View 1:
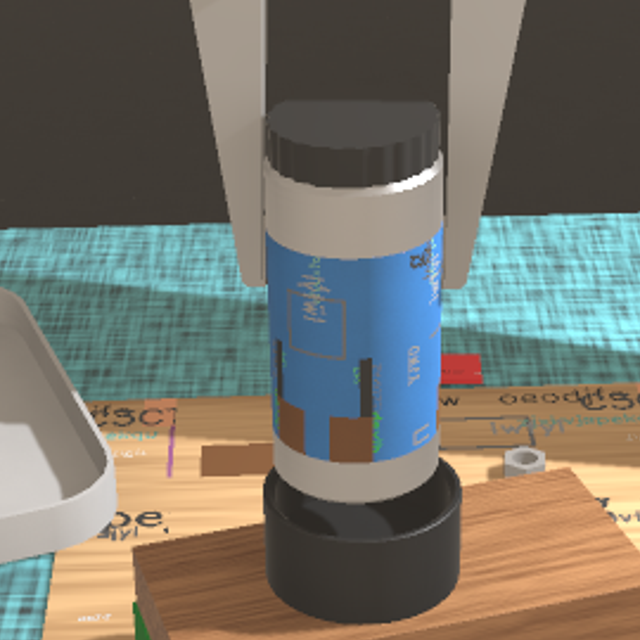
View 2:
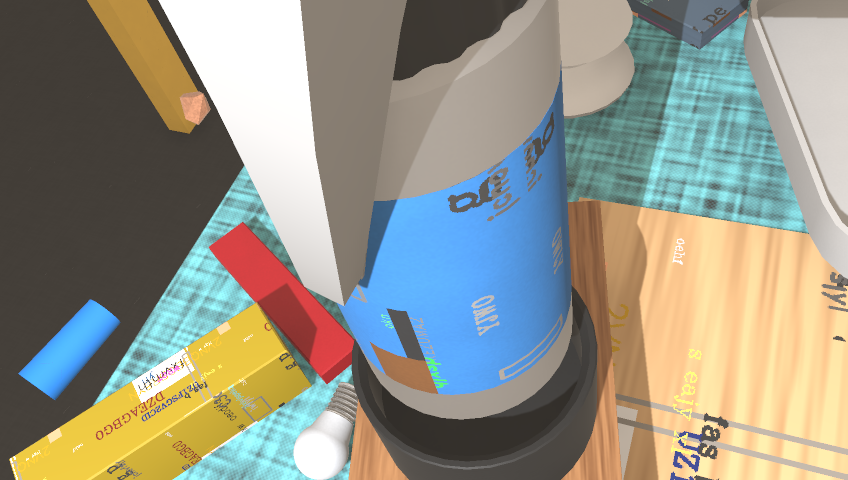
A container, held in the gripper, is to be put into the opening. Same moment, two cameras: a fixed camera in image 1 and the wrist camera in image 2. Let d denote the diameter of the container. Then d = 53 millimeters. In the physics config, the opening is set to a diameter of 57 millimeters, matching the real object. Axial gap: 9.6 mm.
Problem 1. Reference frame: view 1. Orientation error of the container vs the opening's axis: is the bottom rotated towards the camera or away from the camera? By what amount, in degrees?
0°
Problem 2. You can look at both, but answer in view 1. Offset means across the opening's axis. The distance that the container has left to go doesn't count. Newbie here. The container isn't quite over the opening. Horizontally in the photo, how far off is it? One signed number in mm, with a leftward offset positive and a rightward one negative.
+2 mm
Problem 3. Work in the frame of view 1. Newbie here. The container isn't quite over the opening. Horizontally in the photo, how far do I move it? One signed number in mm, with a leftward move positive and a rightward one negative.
-2 mm
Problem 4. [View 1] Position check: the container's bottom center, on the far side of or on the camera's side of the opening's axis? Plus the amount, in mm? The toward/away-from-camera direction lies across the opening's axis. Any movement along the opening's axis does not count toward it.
1 mm to the camera's side
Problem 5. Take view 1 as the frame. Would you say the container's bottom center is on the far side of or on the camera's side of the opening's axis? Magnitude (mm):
1 mm to the camera's side
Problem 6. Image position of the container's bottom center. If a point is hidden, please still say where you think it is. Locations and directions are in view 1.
[356, 462]
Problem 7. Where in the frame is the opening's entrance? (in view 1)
[361, 486]
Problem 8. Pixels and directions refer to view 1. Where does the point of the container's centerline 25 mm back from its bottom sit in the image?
[355, 395]
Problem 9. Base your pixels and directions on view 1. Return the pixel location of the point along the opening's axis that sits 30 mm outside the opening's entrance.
[361, 406]
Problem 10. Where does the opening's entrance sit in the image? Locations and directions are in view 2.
[471, 347]
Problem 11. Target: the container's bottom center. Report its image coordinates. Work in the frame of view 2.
[466, 323]
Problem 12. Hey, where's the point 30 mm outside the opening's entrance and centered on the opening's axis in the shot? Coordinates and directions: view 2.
[454, 287]
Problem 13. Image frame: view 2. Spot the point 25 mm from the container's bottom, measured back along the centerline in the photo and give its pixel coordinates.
[452, 269]
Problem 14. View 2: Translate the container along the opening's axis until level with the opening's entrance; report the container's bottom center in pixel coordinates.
[471, 340]
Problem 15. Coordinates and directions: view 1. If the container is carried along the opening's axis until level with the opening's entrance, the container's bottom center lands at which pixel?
[356, 487]
